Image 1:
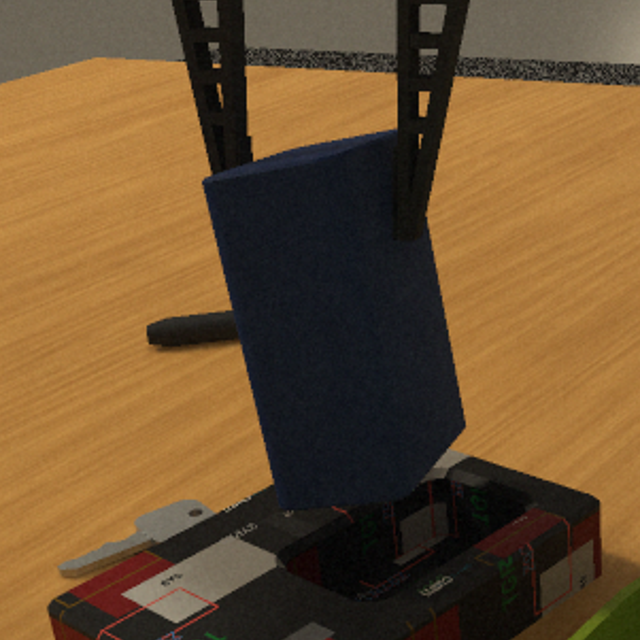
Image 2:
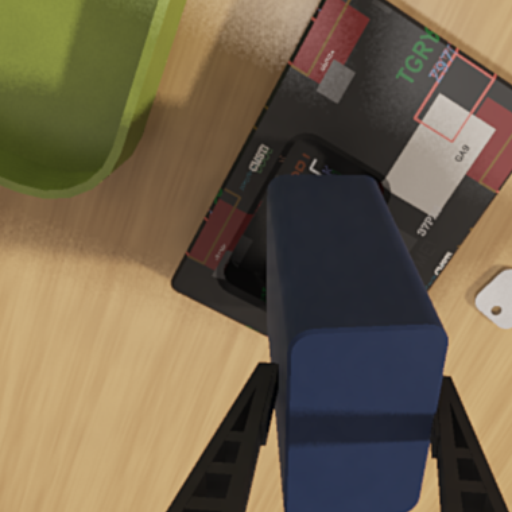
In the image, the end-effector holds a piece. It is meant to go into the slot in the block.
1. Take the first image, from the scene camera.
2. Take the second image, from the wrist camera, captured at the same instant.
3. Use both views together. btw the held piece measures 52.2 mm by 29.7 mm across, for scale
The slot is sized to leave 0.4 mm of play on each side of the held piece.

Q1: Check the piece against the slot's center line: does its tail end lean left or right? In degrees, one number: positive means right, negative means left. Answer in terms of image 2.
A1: 9

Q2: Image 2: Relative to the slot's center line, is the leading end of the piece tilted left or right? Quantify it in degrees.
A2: Left, 9°

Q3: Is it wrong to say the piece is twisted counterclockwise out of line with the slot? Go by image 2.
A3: No

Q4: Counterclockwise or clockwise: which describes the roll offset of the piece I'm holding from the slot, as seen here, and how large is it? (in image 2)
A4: Counterclockwise, 28°.

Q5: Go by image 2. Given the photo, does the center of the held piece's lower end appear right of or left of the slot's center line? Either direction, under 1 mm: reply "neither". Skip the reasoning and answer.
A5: Right

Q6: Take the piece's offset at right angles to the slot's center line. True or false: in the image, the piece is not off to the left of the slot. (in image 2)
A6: True

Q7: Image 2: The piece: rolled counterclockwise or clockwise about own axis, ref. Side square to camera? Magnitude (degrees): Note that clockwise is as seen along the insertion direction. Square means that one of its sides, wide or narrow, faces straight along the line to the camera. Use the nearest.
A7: Clockwise, 14°

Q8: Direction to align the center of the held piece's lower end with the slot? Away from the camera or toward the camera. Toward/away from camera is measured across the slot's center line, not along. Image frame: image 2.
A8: Toward

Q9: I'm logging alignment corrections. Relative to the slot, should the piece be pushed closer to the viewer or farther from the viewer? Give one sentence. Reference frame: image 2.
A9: It should be pushed closer to the viewer.

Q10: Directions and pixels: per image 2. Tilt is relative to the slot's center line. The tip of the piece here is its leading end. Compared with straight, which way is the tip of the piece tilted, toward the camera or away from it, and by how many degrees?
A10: Toward the camera, 7°
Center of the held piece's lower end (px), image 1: [377, 466]
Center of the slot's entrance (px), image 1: [407, 529]
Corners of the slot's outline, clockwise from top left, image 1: [274, 559], [436, 467], [534, 500], [372, 602]
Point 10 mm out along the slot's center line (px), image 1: [403, 489]
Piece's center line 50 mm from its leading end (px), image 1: [330, 241]
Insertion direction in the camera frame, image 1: [0.09, 0.87, 0.48]
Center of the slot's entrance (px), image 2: [301, 234]
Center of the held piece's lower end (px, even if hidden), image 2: [319, 259]
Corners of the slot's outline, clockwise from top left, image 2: [300, 133], [391, 186], [302, 324], [216, 280]
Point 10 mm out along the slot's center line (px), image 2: [299, 246]
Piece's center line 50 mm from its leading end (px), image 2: [346, 374]
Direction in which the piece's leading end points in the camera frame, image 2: [-0.17, -0.54, 0.83]
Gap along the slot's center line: 15 mm
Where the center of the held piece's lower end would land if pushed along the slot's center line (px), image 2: [320, 241]
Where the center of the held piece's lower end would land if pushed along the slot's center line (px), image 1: [384, 523]
